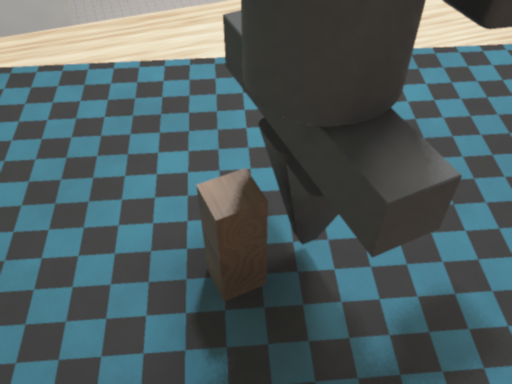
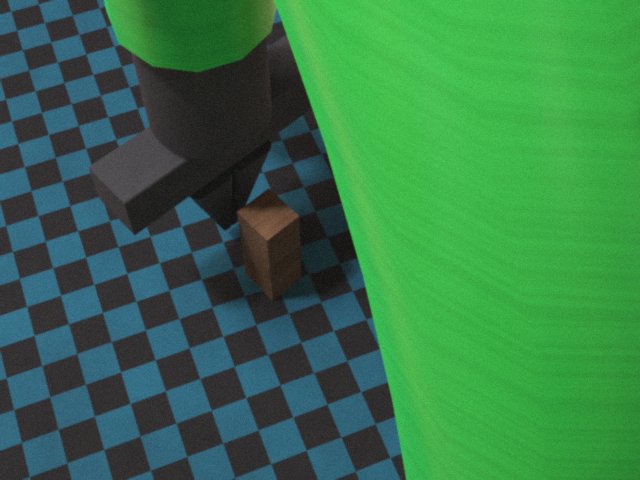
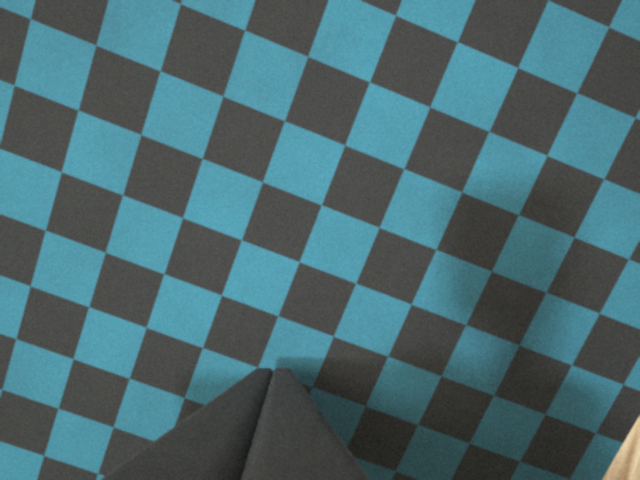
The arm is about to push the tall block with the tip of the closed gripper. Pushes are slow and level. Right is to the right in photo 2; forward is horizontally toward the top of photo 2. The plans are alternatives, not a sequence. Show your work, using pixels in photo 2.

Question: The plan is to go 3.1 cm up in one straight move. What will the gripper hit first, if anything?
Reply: Path of the gripper's tip: (227, 221) to (222, 191)
Height above the table: 1.3 cm to 4.3 cm
Nothing is in the way.
Answer: Nothing

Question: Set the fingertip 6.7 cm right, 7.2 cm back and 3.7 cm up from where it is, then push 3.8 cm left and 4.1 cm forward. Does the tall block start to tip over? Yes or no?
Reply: Center of mass: (270, 246)
Path: (344, 300) to (271, 232)
The push is 5.0 cm up, and the edge of the base is 1.2 cm past the center of mass.
Tipping takes table friction over about 0.2, and most tables have more.
Answer: Yes

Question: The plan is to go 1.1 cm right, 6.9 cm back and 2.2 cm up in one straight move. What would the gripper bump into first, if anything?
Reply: Path of the gripper's tip: (227, 221) to (237, 310)
Height above the table: 1.3 cm to 3.5 cm
After 1.9 cm, a finger hits the tall block at (262, 193).
Answer: The tall block

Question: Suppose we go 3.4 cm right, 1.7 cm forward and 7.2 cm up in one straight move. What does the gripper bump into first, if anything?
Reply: Path of the gripper's tip: (227, 221) to (281, 120)
Height above the table: 1.3 cm to 8.4 cm
Nothing is in the way.
Answer: Nothing
